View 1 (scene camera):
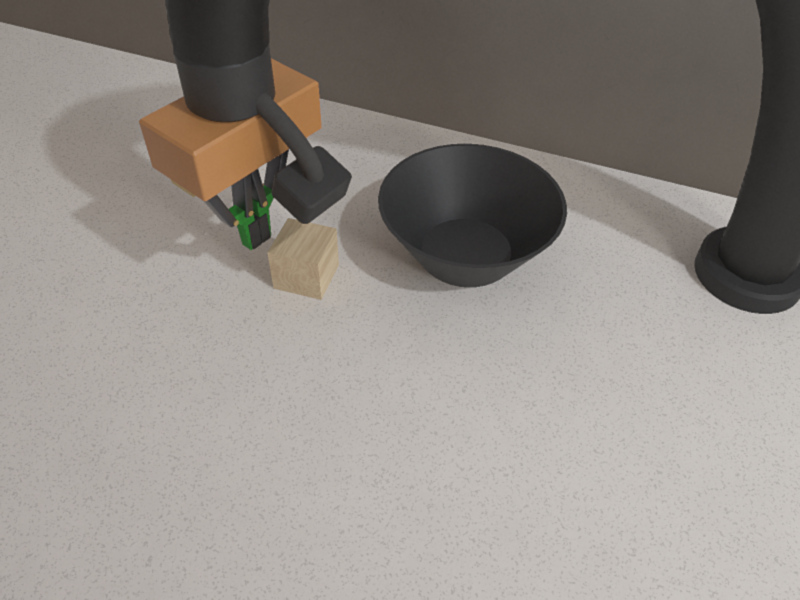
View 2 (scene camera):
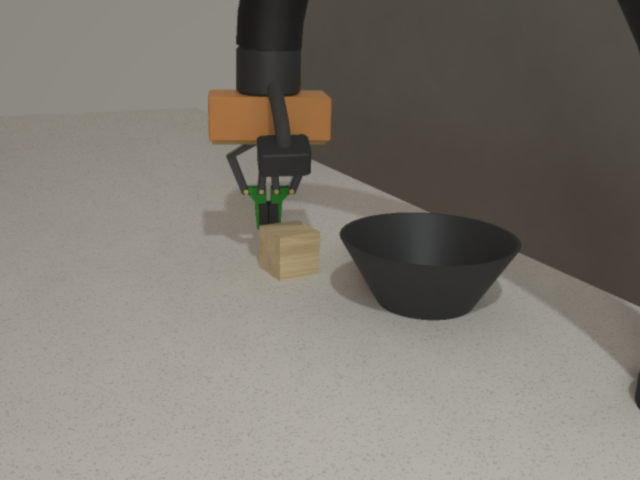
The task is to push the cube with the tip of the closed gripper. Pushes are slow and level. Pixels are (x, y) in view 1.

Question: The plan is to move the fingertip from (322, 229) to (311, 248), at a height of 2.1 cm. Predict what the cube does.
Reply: It slides along with almost no turn.
